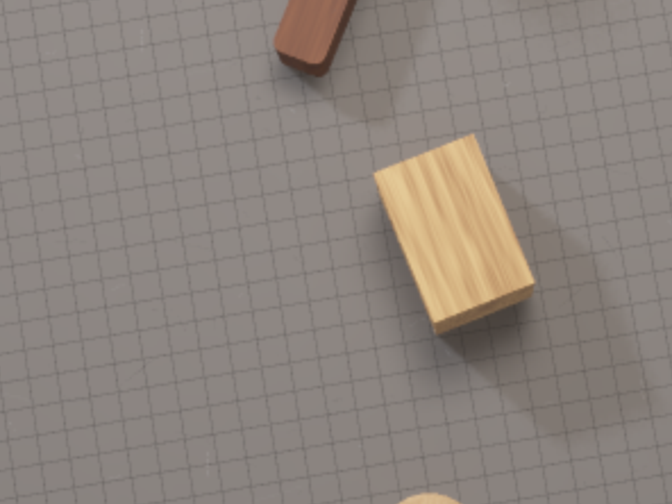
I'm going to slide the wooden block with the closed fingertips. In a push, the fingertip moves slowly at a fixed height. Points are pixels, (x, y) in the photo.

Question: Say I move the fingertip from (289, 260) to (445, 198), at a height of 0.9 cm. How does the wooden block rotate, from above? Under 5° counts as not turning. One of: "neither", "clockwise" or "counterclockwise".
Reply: clockwise
